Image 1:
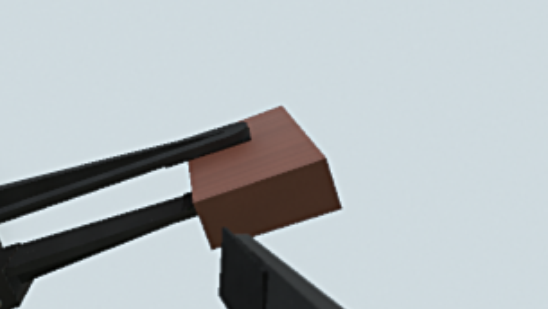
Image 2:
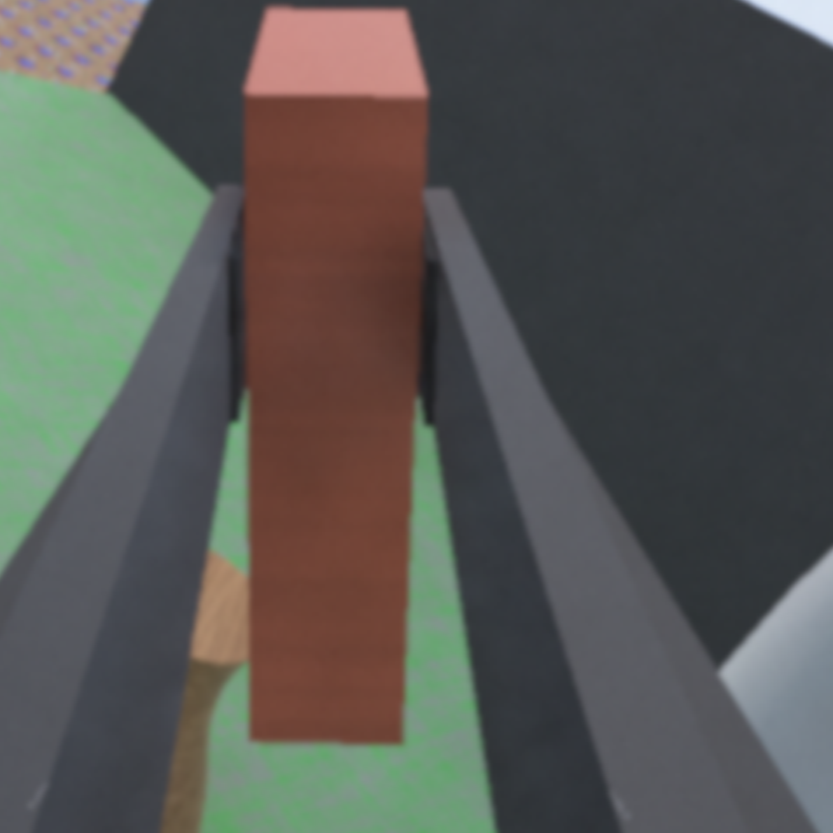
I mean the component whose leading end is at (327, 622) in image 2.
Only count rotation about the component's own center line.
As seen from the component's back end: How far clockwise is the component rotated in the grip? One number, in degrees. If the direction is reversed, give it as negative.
0
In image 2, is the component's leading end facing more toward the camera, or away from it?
Away
